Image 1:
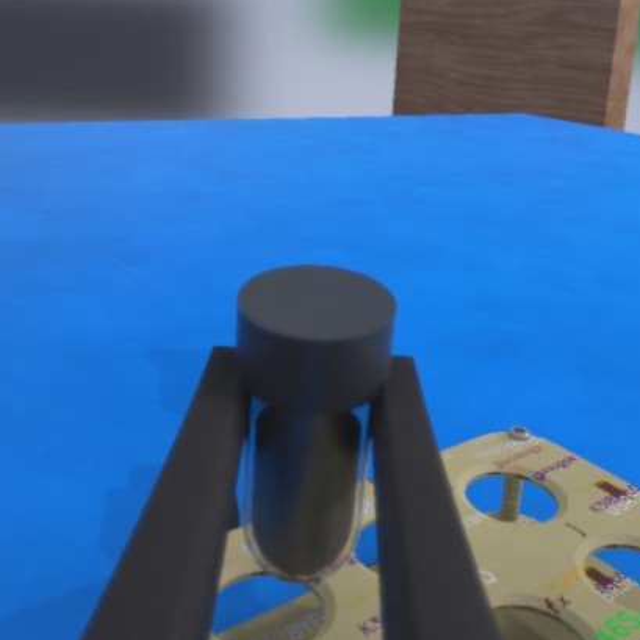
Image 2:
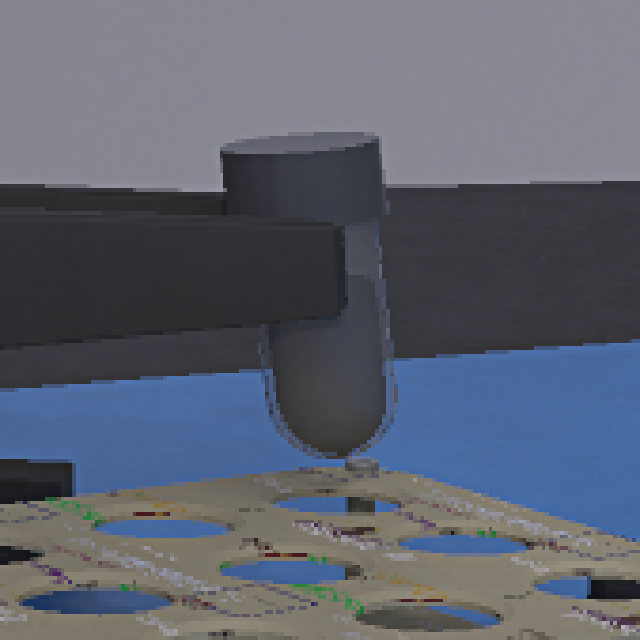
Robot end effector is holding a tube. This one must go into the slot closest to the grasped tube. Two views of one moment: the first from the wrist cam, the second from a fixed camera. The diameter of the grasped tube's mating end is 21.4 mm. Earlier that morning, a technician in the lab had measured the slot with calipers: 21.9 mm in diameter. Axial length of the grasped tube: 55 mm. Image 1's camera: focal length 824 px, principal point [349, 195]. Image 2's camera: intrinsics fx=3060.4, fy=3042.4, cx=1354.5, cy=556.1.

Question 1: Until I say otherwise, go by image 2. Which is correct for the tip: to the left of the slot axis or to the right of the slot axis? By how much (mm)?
0 mm
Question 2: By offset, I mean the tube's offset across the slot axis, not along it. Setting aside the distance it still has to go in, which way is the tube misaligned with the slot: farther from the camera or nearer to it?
Nearer
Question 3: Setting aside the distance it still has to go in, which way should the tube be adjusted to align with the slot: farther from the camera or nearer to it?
Farther
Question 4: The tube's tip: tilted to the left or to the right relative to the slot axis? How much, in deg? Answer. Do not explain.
right, 8°
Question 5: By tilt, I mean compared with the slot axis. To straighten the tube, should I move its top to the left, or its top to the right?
Top to the right
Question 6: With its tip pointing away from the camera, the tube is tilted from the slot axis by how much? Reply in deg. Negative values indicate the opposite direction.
0
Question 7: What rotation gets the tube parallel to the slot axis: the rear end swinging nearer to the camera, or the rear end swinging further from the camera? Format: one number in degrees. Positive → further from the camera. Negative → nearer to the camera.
0
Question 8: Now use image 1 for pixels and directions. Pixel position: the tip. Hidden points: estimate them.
[298, 564]
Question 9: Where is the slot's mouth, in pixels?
[266, 604]
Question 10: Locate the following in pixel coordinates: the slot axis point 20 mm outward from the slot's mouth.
[271, 508]
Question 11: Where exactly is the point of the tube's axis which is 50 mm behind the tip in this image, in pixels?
[315, 324]
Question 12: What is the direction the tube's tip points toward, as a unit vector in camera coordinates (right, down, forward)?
[-0.08, 0.94, 0.35]
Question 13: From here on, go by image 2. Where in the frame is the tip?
[340, 456]
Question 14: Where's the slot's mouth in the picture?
[337, 497]
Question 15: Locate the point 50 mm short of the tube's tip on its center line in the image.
[303, 170]
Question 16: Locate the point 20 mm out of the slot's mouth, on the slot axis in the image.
[340, 385]
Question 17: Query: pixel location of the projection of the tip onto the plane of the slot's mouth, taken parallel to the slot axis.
[338, 504]
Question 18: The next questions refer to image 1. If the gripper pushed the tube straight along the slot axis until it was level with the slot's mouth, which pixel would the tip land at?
[296, 604]
